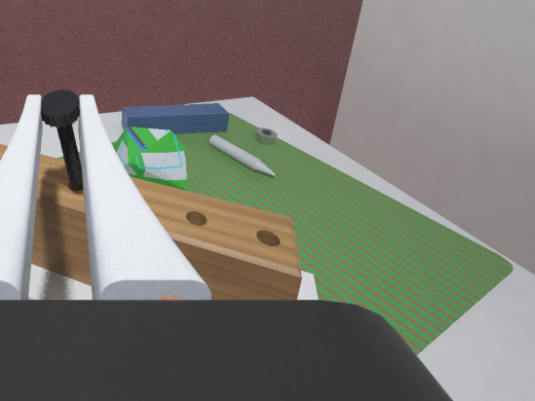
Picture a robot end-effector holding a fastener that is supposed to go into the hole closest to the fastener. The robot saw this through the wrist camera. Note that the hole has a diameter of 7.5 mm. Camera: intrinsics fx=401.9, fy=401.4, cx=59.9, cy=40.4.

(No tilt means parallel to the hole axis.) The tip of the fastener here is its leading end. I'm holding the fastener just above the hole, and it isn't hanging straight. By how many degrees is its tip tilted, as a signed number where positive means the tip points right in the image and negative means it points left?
9.3°
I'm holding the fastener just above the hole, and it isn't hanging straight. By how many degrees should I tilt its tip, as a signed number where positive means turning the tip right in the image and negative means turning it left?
-9.3°
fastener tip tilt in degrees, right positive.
9.3
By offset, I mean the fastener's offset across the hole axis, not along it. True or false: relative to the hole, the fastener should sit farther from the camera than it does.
True
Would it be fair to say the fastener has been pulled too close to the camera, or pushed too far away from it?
pulled
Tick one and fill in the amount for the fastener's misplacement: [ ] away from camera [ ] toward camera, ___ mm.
Toward camera, 6 mm
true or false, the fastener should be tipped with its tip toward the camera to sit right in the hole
true
